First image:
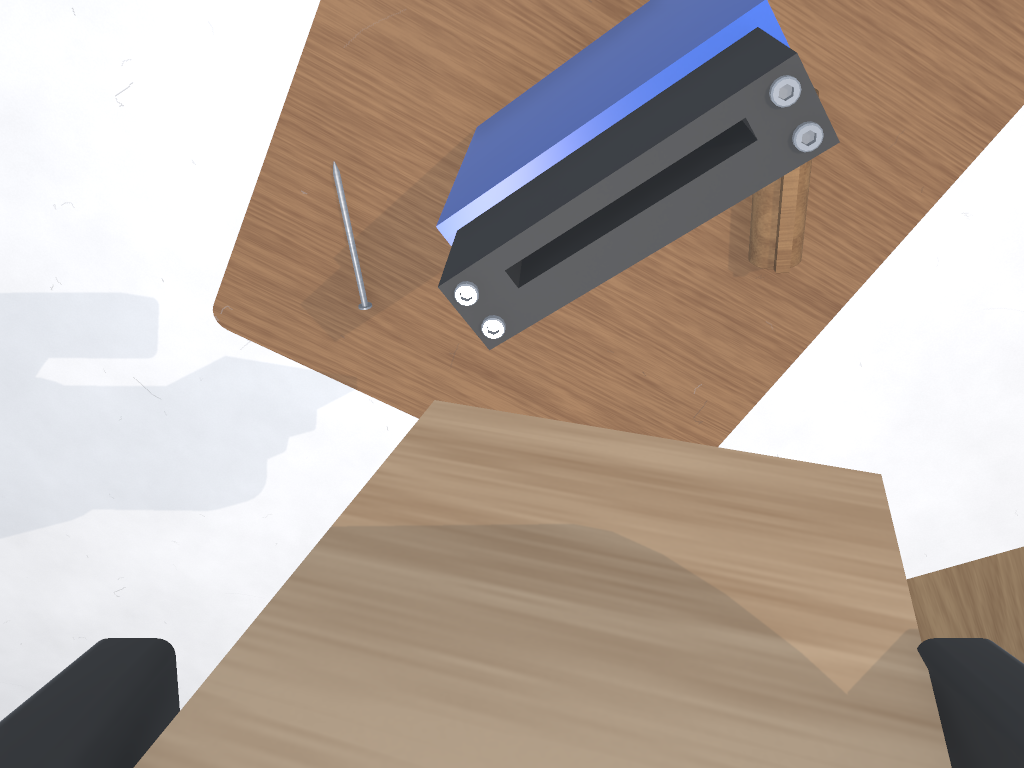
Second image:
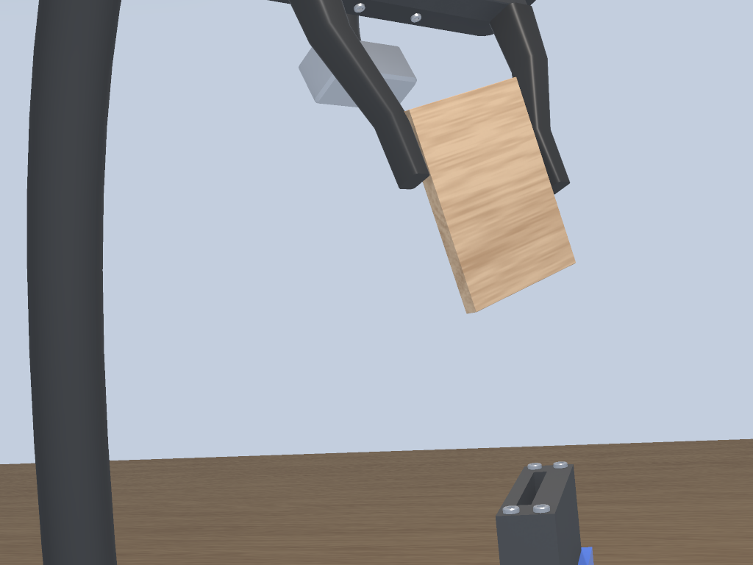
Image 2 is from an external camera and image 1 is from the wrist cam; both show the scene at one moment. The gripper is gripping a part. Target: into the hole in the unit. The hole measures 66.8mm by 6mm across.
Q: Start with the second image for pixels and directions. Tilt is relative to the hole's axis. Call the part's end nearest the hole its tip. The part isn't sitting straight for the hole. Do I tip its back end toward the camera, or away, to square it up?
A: Away
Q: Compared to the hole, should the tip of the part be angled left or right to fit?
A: Left.
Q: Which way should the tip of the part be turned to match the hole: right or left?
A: Left
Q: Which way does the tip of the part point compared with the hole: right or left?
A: Right
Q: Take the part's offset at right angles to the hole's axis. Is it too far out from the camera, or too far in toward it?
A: Too far in toward the camera, 6.6 mm.
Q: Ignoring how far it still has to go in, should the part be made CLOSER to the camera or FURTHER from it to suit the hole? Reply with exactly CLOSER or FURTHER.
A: FURTHER
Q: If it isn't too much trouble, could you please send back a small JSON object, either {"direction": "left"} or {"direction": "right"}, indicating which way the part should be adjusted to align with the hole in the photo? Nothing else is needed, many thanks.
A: {"direction": "left"}
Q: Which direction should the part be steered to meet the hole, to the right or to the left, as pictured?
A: It should be steered to the left.
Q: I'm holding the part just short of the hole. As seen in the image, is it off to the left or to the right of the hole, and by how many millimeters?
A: To the right, 4.1 mm
